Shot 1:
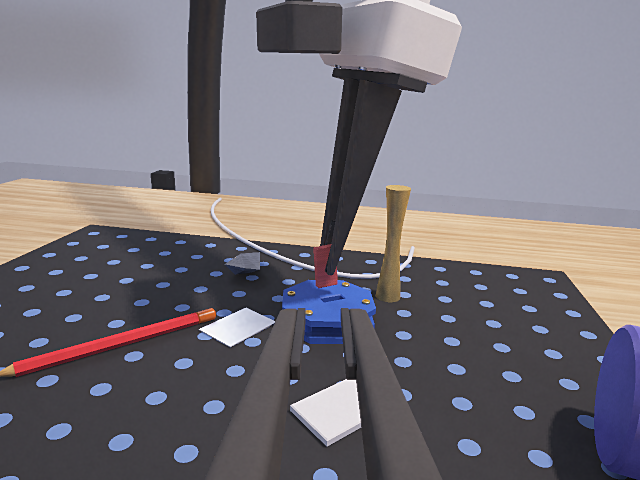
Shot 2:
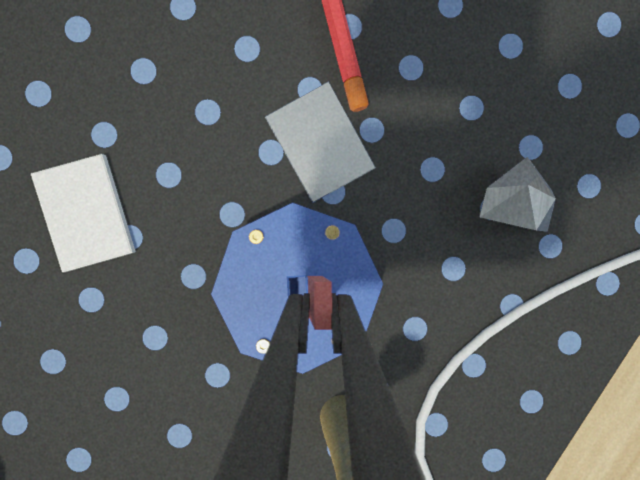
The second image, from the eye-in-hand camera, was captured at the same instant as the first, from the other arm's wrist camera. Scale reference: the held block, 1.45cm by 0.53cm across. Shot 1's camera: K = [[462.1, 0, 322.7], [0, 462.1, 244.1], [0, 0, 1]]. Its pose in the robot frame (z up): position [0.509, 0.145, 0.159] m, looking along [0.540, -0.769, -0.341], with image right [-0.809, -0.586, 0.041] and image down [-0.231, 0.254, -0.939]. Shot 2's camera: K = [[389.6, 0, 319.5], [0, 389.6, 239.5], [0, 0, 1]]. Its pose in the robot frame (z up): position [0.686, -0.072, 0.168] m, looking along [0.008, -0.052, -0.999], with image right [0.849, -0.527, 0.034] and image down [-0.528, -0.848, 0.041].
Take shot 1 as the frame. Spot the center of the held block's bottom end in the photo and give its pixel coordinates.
(326, 285)
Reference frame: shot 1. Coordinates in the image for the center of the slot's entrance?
(332, 298)
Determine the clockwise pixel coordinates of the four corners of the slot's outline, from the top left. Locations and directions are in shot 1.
(320, 297), (340, 294), (344, 298), (324, 301)
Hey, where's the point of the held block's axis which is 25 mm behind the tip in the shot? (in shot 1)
(324, 251)
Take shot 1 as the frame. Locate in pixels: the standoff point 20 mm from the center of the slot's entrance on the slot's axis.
(333, 271)
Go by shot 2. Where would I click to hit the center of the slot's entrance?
(298, 297)
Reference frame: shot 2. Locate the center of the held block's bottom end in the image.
(314, 295)
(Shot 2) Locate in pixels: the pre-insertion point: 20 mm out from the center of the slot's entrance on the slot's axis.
(296, 308)
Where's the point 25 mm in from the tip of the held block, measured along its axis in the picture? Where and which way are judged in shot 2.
(322, 304)
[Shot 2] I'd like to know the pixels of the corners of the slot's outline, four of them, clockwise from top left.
(288, 277), (305, 276), (307, 316), (290, 317)
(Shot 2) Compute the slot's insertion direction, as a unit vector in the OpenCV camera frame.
[-0.03, -0.04, 1.00]
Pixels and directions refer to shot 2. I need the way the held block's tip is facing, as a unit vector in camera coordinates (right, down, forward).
[-0.10, 0.03, 0.99]
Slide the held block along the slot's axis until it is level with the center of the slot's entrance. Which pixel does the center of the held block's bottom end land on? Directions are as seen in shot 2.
(314, 291)
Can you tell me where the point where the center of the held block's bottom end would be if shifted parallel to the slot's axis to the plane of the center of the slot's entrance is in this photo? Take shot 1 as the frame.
(326, 294)
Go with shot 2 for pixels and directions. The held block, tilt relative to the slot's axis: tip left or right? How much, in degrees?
Left, 4°
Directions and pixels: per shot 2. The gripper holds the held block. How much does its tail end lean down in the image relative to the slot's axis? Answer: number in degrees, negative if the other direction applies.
-4
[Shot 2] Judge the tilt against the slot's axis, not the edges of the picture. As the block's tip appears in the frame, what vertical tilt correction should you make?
Tip tilted up
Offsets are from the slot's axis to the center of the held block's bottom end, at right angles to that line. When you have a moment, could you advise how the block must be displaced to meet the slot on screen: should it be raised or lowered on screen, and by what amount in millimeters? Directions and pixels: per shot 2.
Lowered, 2.1 mm
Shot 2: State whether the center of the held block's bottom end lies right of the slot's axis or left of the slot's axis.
Right
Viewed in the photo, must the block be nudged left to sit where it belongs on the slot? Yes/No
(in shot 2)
Yes
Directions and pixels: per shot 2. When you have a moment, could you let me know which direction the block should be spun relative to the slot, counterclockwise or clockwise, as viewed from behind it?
Counterclockwise
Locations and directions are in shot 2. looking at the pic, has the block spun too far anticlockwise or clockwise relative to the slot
clockwise
